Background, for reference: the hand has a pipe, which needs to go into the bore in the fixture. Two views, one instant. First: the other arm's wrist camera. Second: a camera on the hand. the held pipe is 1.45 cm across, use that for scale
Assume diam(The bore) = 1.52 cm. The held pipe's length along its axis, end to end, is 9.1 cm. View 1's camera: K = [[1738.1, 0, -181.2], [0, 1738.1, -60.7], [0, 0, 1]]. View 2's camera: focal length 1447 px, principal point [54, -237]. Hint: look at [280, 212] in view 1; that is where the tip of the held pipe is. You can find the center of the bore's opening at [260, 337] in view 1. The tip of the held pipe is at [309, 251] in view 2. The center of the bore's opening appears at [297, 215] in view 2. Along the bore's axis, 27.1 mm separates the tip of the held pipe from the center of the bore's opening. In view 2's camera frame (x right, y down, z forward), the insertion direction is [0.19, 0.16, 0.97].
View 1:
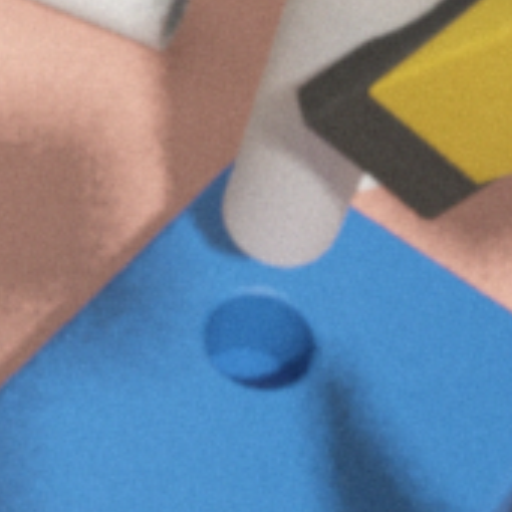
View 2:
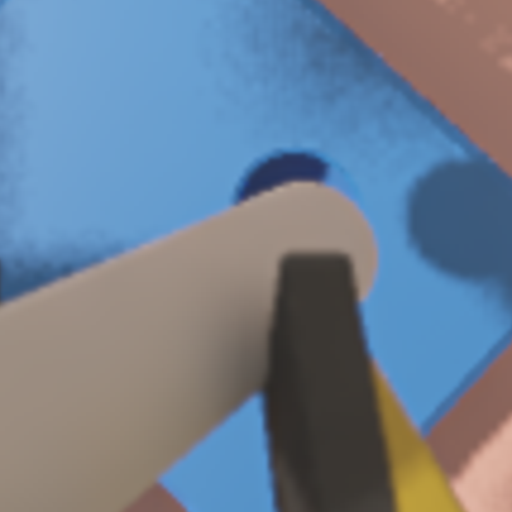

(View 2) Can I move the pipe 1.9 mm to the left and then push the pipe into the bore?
Not yet. Swing the pipe's back end 13° to the right, pivoting on its leading end. Then make that move, and slide it straight in.
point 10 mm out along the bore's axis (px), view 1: [268, 298]
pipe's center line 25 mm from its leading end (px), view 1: [312, 132]
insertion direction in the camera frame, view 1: [0.07, 0.69, 0.72]
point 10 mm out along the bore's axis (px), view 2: [295, 228]
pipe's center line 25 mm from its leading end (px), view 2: [241, 294]
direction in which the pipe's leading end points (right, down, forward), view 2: [0.41, 0.15, 0.90]
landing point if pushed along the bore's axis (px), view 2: [313, 215]
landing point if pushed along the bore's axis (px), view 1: [257, 325]
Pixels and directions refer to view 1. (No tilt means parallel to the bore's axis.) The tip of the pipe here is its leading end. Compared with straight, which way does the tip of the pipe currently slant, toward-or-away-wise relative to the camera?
Away from the camera
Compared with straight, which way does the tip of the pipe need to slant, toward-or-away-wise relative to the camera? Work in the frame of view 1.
Toward the camera
